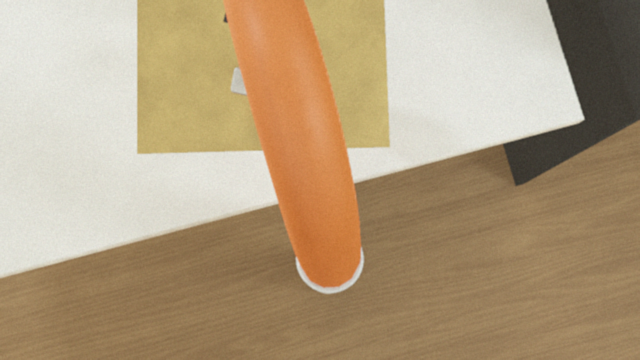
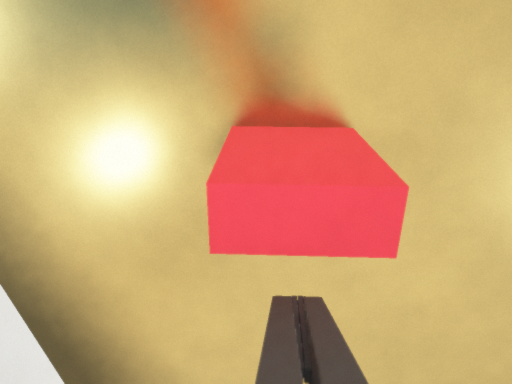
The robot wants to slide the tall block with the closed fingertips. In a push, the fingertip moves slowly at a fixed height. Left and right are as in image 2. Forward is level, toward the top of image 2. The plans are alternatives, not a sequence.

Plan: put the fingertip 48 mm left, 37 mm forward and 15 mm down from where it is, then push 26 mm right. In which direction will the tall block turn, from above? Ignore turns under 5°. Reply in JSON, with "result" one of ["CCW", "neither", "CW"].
{"result": "neither"}

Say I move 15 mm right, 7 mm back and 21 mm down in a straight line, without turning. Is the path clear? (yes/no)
yes

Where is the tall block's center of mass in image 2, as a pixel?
(296, 177)

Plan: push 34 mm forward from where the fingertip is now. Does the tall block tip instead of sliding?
Yes.

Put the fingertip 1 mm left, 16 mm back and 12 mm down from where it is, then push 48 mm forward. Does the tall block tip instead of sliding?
Yes

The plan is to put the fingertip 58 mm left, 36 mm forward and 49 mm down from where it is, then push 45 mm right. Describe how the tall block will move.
It slides along with almost no turn.

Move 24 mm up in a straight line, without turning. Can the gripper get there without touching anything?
Yes

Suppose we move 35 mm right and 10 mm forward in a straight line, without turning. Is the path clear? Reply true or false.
true

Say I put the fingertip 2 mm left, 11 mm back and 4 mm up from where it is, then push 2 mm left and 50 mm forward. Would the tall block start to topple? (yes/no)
yes

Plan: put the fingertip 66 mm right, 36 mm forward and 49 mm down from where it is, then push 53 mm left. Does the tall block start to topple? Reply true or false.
false
